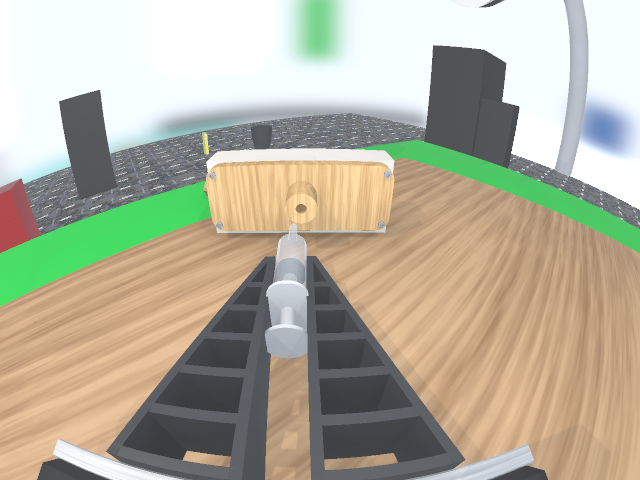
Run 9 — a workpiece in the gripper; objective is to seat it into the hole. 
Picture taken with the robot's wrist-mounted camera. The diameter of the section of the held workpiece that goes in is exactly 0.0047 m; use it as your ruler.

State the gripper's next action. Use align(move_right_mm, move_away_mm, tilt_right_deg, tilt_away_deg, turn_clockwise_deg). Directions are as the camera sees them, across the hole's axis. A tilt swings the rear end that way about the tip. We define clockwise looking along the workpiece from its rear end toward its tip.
align(3.4, -0.7, -1, 0, 0)
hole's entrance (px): (301, 208)
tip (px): (293, 226)
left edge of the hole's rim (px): (295, 208)
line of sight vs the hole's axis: 25°
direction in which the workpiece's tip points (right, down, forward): [-0.04, -0.52, 0.85]
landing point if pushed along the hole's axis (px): (295, 209)
